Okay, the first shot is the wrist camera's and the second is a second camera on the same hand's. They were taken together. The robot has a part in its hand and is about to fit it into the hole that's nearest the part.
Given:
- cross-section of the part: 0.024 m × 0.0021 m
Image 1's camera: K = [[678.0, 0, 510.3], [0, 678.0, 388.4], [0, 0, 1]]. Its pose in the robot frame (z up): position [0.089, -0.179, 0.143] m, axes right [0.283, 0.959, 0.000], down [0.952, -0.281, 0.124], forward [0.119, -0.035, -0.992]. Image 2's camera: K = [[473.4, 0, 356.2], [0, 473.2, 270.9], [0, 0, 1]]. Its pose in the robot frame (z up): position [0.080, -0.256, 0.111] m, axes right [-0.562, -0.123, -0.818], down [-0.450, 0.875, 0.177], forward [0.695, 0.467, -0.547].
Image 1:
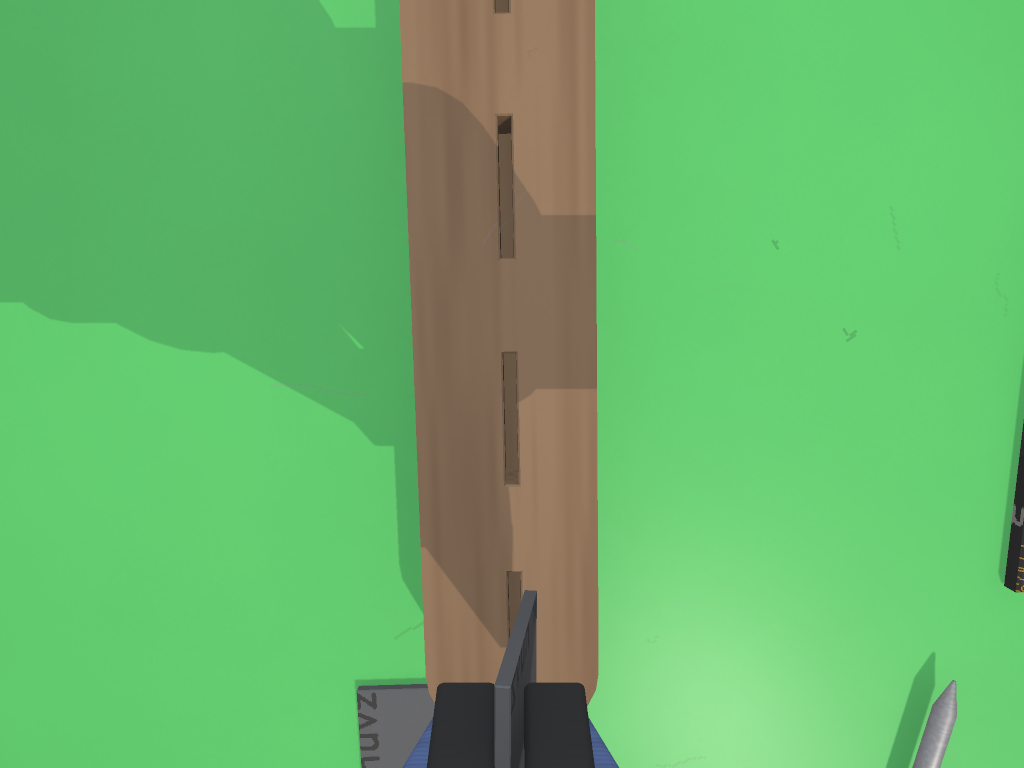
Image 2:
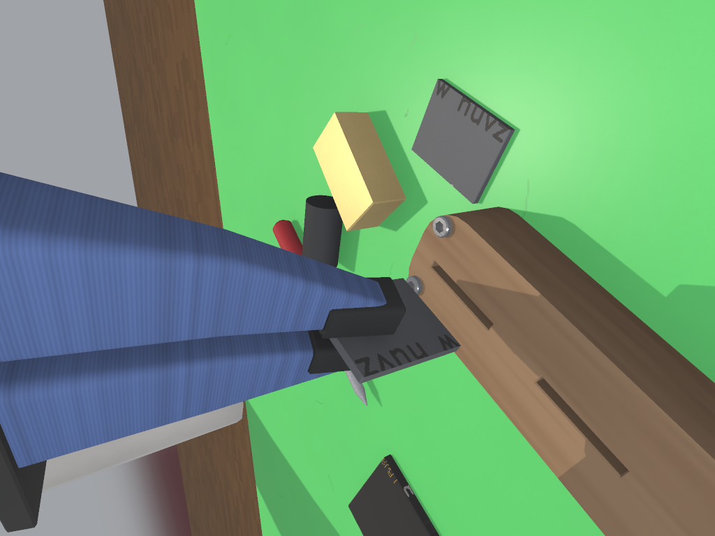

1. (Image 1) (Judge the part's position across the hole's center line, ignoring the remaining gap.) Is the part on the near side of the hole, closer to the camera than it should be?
Yes
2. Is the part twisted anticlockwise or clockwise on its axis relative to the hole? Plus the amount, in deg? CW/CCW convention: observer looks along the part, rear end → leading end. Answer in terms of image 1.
Clockwise, 1°
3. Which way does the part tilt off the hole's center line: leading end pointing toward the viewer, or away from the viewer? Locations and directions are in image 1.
Away
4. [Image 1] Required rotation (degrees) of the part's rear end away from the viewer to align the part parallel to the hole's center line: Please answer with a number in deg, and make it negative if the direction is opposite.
2
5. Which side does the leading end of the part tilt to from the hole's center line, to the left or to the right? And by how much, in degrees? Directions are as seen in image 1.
Right, 8°
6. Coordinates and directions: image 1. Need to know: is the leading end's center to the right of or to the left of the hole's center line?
Right
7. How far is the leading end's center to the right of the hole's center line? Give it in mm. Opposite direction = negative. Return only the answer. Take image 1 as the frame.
2.6
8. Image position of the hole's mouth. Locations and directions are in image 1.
(515, 633)
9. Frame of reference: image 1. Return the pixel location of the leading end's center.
(530, 656)
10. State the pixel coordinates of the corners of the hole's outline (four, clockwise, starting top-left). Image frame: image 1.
(507, 572), (520, 572), (523, 693), (510, 694)
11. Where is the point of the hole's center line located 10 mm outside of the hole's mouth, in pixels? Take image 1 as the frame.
(515, 661)
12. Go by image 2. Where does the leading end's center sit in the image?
(429, 312)
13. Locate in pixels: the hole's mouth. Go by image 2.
(459, 293)
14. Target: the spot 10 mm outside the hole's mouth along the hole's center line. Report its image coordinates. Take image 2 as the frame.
(432, 301)
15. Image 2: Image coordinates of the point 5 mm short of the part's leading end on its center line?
(416, 315)
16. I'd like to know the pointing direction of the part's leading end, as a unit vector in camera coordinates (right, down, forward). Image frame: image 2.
[0.75, -0.10, 0.65]
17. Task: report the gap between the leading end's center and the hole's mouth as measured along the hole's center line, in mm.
10.8 mm
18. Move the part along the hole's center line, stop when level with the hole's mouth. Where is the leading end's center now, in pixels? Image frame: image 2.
(458, 303)
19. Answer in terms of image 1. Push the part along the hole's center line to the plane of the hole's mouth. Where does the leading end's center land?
(528, 627)
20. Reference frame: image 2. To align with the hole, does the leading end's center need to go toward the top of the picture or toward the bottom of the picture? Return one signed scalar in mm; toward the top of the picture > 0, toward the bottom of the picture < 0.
2.4
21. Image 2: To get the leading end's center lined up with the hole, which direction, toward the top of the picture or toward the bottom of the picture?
Up
